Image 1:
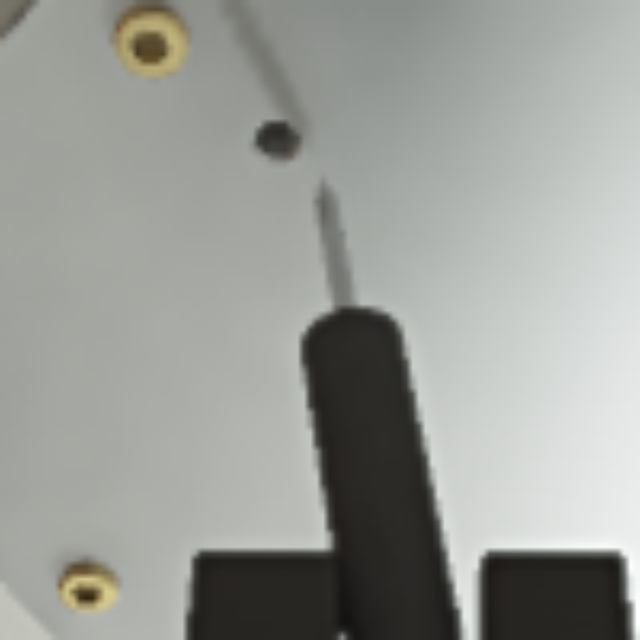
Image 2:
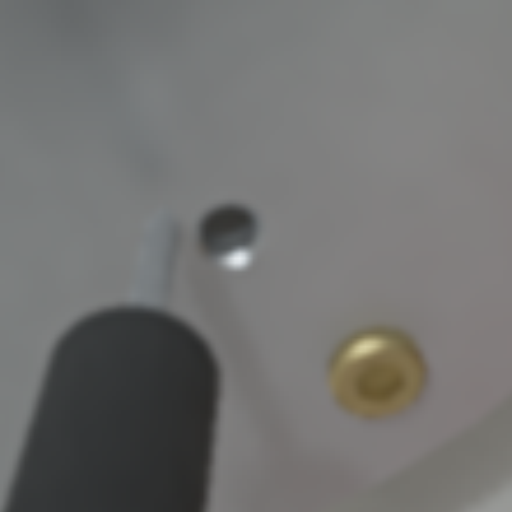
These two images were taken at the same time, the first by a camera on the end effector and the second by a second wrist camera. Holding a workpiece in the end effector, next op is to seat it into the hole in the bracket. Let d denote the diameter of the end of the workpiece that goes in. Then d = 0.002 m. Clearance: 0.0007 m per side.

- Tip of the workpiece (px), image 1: (322, 178)
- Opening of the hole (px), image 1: (275, 142)
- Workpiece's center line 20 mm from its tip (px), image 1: (352, 346)
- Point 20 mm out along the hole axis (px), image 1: (263, 290)
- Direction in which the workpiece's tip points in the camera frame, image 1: [-0.15, -0.77, 0.62]
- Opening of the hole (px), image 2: (229, 234)
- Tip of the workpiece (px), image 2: (167, 209)
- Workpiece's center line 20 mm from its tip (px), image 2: (133, 382)
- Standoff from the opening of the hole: 1.5 mm
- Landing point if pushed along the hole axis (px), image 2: (165, 196)
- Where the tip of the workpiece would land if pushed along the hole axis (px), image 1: (322, 168)

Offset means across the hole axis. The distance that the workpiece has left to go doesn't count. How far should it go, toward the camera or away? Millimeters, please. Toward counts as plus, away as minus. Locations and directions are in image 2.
-3.1 mm

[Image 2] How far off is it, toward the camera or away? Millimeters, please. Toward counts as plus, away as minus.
+3.1 mm

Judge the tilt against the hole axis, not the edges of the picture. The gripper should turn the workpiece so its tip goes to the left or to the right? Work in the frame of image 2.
So the tip goes to the left.

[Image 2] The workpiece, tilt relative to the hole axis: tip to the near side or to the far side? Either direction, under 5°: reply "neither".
Far side

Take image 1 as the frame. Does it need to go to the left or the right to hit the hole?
left

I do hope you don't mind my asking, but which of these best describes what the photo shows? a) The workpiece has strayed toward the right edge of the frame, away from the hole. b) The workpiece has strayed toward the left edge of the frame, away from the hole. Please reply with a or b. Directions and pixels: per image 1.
a
